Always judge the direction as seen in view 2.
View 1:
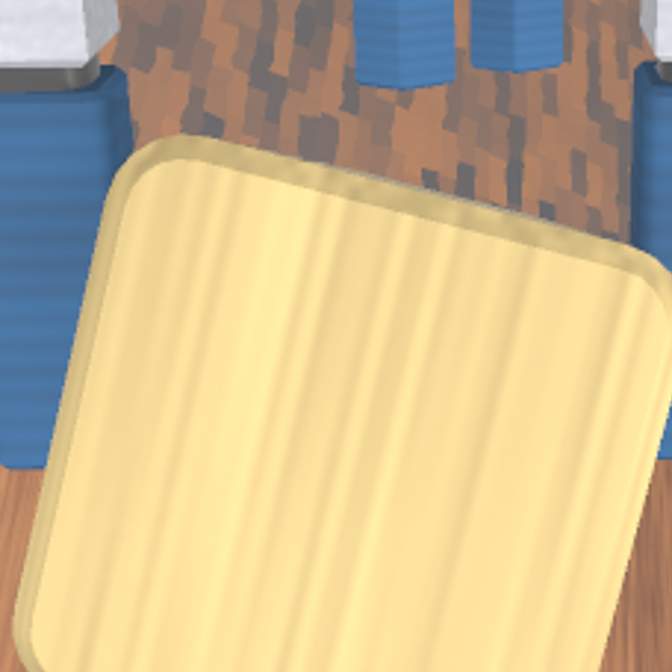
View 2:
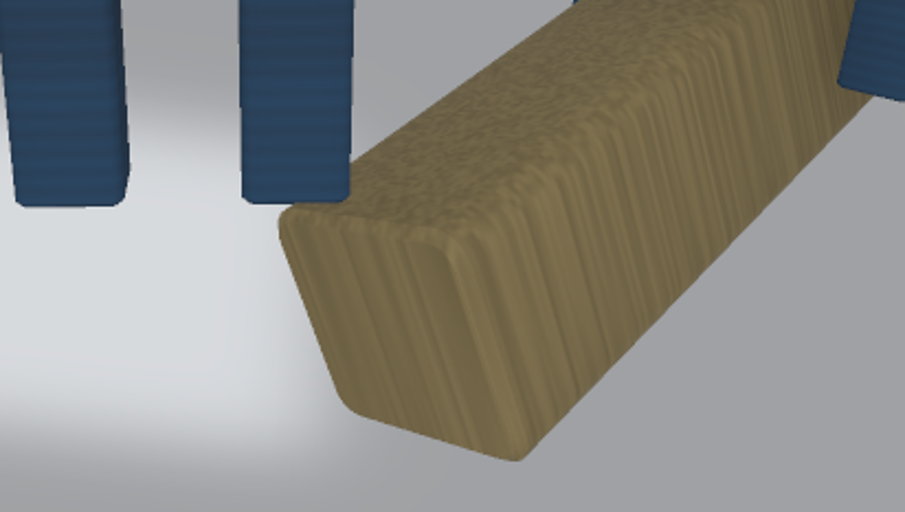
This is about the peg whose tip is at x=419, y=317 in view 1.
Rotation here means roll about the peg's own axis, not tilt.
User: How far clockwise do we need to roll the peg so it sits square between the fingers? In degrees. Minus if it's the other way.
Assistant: 15.0

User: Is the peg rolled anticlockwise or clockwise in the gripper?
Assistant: anticlockwise

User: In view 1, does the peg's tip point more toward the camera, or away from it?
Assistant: away
